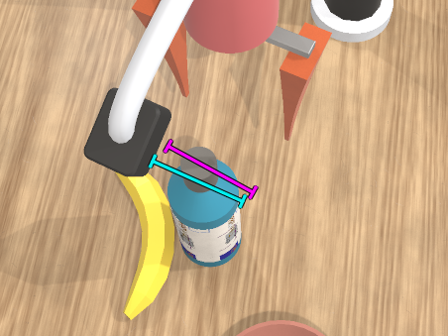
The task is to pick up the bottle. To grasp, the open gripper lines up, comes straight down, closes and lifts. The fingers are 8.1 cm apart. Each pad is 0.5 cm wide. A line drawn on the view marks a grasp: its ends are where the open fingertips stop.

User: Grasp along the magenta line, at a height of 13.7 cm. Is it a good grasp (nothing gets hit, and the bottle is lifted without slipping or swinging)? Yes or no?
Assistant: No
